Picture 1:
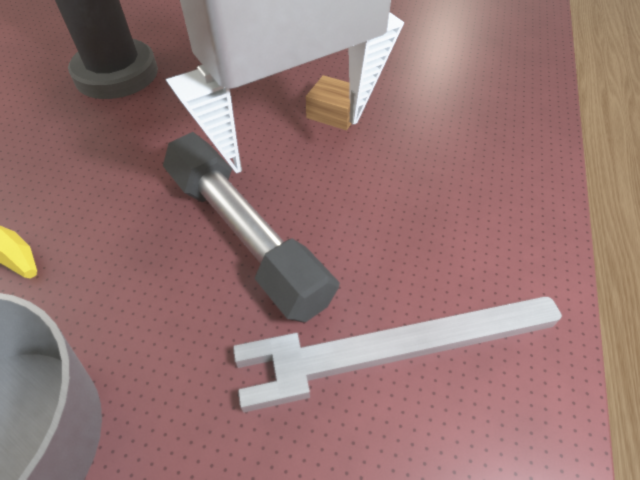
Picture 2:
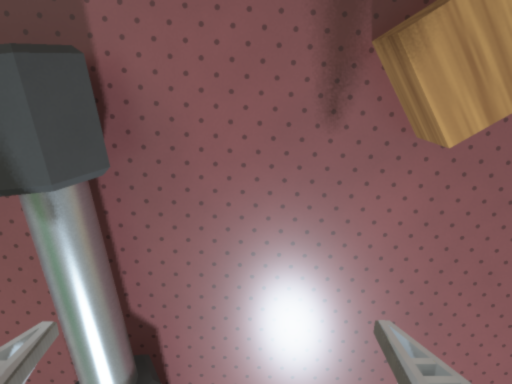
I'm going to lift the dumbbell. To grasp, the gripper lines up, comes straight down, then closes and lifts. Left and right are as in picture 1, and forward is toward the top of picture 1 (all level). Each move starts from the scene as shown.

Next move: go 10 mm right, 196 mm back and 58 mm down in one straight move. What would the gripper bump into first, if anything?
The wrench

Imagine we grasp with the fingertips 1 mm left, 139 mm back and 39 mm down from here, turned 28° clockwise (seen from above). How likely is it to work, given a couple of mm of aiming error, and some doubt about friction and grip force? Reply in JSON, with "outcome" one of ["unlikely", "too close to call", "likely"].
{"outcome": "unlikely"}

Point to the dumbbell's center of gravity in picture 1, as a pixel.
(242, 218)

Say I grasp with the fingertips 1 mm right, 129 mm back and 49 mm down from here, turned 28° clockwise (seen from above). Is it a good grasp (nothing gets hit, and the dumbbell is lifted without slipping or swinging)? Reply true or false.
false

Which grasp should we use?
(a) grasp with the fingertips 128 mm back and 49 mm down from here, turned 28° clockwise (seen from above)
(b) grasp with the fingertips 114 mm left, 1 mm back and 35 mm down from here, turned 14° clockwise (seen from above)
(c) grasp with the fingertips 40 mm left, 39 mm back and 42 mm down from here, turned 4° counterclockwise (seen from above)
(c)

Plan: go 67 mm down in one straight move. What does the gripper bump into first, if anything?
The dumbbell

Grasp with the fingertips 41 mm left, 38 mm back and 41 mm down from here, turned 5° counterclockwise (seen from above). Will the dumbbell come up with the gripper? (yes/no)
yes
